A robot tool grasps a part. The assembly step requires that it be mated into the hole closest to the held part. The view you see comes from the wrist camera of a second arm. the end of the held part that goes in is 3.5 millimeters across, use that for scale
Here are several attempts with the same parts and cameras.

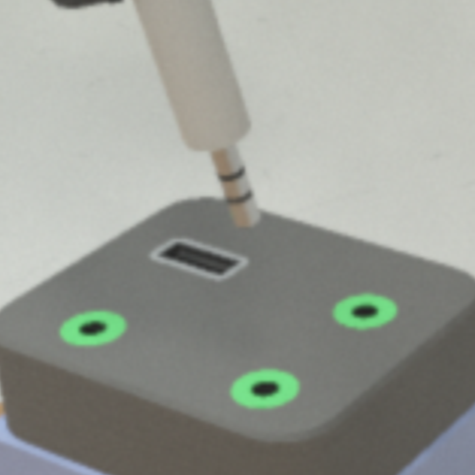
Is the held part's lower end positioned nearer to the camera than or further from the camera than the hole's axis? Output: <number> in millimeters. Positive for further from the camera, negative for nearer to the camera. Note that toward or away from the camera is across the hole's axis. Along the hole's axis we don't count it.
0.0
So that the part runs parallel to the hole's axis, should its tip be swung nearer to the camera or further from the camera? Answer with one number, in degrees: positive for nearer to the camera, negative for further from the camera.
6
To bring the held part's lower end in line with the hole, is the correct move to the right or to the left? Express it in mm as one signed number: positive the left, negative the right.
0.0
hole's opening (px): (265, 389)
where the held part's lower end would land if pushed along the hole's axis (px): (265, 389)

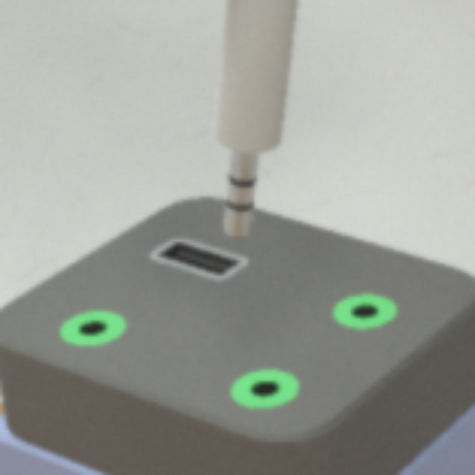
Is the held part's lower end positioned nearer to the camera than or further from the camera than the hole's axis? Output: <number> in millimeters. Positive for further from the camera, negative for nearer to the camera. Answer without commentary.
2.9
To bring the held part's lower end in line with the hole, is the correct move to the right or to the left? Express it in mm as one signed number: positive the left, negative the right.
-1.6
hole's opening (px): (265, 389)
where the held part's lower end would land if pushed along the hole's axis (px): (252, 378)
